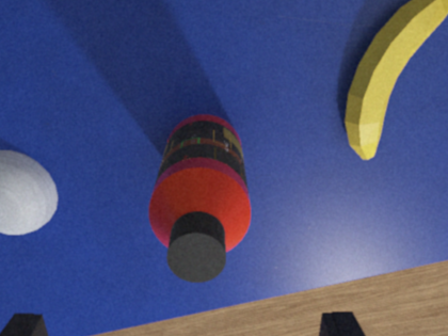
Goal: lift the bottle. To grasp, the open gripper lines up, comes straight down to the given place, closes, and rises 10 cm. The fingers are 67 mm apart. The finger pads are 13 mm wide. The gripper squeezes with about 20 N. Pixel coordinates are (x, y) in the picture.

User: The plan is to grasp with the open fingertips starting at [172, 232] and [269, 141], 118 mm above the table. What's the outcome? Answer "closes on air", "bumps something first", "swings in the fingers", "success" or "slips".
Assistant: bumps something first
